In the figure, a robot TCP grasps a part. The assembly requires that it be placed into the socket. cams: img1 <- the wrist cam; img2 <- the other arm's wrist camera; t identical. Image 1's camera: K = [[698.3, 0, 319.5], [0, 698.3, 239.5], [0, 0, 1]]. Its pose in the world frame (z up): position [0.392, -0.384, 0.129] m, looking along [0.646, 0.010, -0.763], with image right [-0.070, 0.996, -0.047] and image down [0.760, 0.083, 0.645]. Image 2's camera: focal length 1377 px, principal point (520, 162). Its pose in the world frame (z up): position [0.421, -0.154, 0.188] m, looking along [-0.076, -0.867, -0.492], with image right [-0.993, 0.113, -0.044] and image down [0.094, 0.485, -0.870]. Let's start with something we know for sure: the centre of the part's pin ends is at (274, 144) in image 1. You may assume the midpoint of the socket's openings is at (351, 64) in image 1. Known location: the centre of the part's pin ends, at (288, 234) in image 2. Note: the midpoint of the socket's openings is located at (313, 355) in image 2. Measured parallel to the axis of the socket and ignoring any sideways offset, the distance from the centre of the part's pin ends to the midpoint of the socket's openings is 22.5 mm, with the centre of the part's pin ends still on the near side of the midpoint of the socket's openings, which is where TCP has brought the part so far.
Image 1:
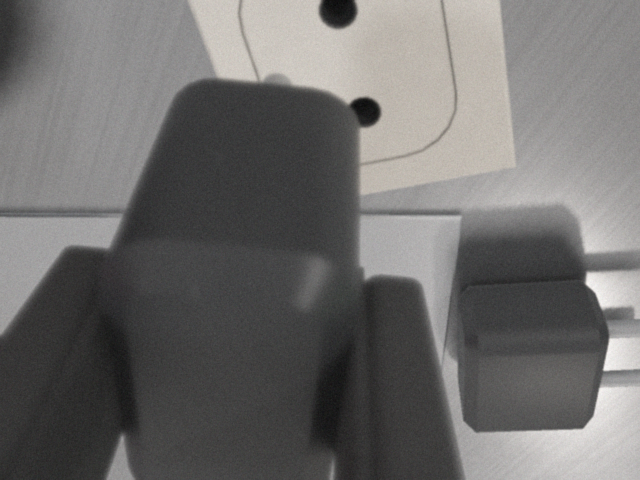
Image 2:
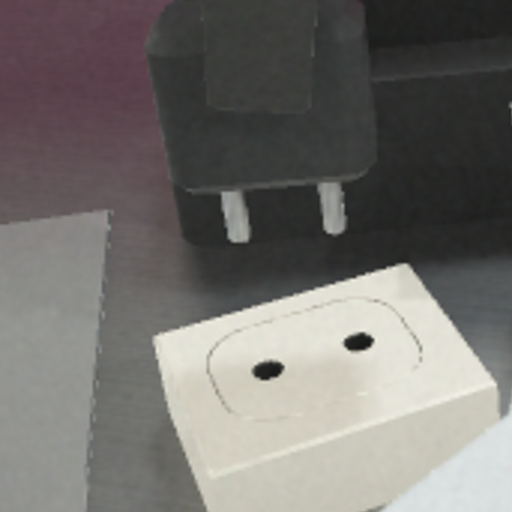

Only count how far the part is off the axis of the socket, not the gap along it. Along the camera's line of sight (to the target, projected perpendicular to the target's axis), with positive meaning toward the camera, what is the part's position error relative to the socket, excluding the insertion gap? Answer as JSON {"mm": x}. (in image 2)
{"mm": -11}

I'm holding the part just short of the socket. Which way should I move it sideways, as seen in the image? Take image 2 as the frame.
Right.

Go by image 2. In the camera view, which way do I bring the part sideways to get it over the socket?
To the right

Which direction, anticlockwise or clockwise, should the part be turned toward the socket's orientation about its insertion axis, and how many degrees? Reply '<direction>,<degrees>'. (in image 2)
anticlockwise,20

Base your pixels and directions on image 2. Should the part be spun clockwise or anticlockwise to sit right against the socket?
anticlockwise
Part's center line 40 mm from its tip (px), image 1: (236, 356)
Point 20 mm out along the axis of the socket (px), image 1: (349, 126)
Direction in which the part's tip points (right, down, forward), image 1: [0.05, -0.64, 0.76]
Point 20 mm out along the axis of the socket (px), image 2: (301, 273)
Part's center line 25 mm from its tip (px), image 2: (271, 123)
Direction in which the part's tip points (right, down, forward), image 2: [0.04, 0.87, 0.49]
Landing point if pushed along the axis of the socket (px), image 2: (301, 325)
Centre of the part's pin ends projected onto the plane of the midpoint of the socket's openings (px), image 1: (287, 73)
